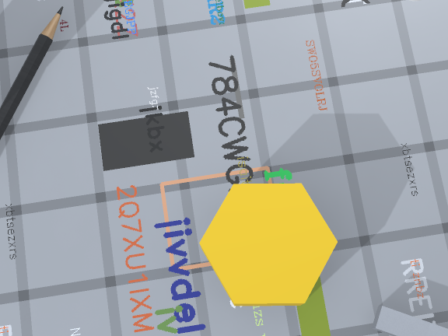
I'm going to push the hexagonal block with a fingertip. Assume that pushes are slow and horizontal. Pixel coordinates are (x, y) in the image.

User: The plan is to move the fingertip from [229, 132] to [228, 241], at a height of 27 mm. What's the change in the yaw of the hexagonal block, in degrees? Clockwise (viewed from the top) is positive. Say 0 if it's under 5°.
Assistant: -32
